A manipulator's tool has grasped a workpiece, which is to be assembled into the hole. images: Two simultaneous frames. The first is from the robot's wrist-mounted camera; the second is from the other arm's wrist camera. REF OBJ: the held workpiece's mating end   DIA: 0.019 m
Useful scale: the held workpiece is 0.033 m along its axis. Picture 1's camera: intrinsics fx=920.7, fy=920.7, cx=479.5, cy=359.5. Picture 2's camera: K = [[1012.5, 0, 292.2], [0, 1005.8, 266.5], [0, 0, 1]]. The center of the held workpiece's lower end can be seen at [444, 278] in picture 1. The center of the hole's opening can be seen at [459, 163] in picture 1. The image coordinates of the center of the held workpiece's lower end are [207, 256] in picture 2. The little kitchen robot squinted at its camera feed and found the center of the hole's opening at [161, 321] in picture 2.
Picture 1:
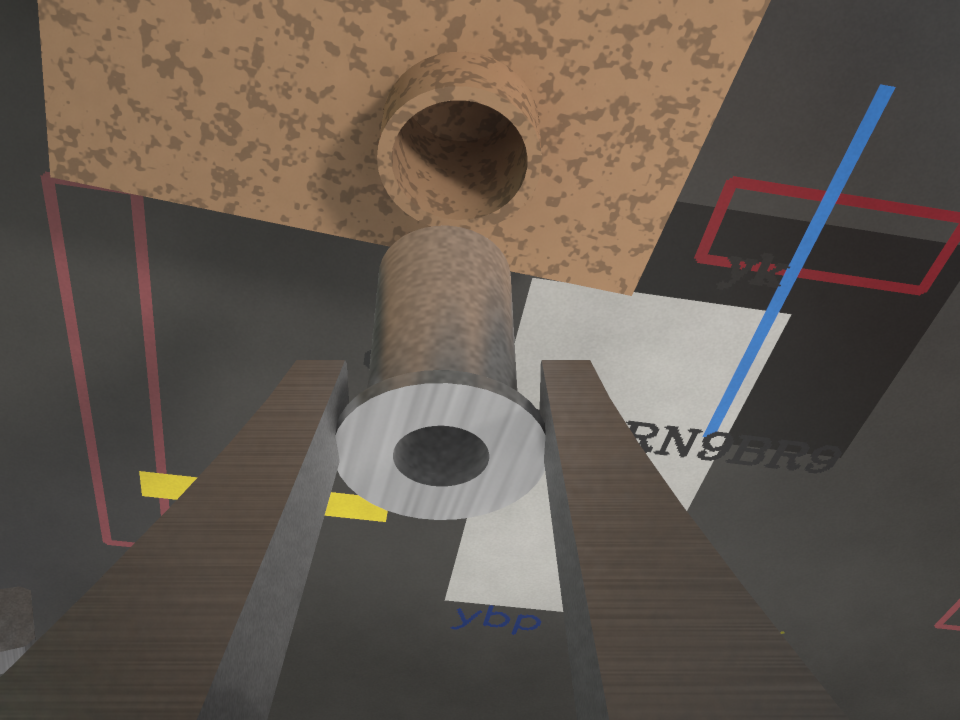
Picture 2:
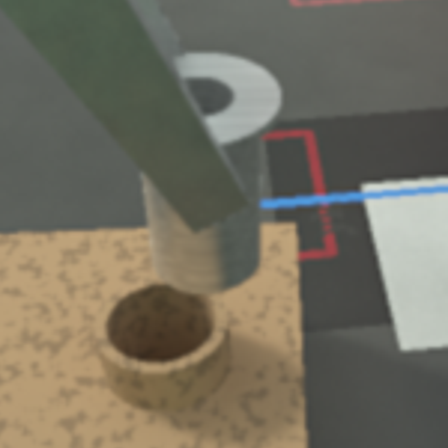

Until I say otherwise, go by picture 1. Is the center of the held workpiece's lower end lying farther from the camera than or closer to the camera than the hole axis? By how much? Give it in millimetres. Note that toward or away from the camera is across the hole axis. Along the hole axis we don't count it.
Farther, 9.6 mm
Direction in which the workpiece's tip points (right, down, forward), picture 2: [-0.01, 0.74, 0.68]
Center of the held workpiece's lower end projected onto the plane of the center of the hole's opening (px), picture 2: [214, 318]

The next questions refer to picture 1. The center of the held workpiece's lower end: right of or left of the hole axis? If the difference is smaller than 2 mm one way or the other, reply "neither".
neither

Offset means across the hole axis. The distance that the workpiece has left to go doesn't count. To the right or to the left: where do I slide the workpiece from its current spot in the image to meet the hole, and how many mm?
To the right, 1.5 mm
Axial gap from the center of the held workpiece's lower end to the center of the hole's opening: 15.8 mm
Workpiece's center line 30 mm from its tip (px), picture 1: [441, 439]
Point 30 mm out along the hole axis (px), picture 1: [455, 288]
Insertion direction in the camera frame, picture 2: [0.02, 0.72, 0.70]
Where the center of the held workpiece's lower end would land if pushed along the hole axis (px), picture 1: [447, 216]
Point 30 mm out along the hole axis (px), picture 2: [140, 197]

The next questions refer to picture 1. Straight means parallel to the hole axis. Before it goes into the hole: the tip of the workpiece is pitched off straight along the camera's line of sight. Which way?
Toward the lens

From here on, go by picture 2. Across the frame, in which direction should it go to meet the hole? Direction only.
left
